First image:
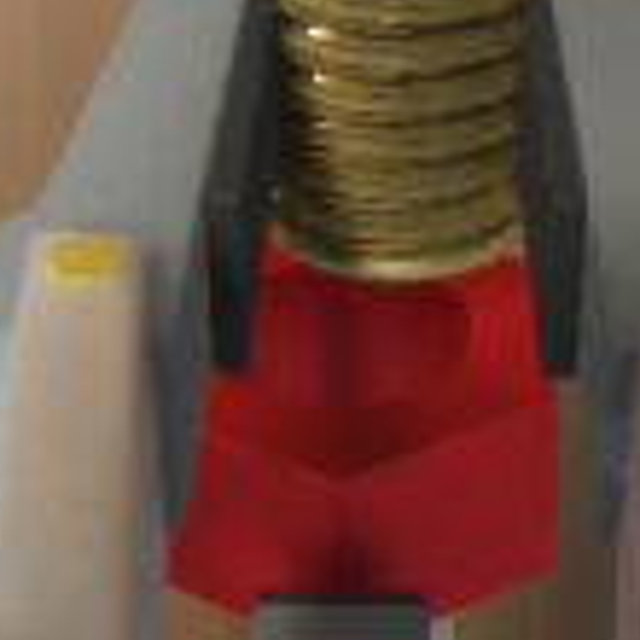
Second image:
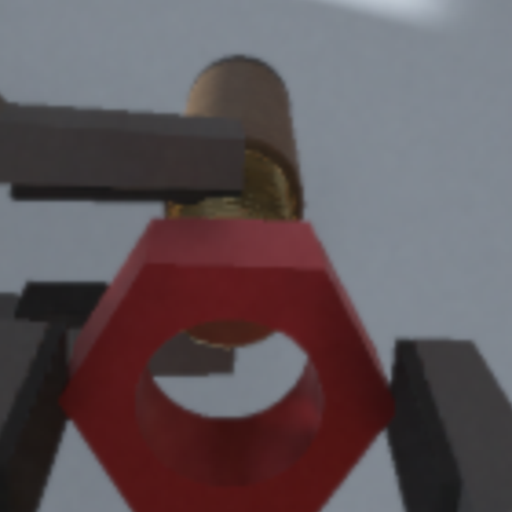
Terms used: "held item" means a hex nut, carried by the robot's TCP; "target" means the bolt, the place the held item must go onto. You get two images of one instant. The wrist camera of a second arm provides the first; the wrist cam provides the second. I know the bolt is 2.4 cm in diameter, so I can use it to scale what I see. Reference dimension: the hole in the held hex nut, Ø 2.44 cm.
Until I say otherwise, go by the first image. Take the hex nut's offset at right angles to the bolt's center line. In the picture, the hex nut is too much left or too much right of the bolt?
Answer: Too much left

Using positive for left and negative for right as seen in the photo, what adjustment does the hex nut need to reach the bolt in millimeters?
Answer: -5.0 mm

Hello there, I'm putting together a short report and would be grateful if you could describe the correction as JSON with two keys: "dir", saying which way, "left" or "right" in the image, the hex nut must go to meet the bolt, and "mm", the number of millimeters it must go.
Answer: {"dir": "right", "mm": 5.0}

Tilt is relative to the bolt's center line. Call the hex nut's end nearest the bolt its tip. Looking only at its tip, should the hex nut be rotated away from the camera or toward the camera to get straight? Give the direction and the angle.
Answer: Away from the camera, 2°

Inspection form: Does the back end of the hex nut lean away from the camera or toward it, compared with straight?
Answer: The back end leans 2° away from the camera.

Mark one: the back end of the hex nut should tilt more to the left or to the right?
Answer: left

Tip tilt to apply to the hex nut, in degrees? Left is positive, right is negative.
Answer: -2°

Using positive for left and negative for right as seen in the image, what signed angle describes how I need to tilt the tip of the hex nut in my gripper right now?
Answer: -2°
